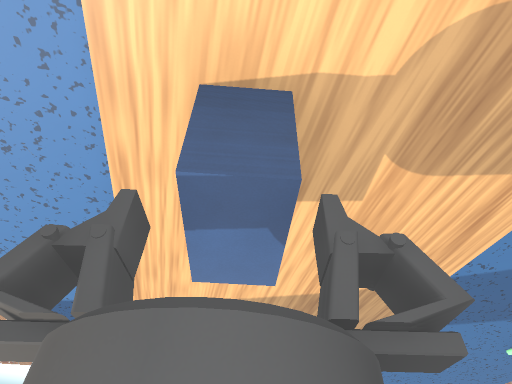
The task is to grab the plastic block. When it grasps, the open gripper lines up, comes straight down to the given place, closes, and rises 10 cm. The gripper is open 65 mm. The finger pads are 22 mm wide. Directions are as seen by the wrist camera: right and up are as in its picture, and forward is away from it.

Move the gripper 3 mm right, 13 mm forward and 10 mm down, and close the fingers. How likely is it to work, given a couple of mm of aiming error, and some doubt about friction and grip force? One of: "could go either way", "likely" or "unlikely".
could go either way
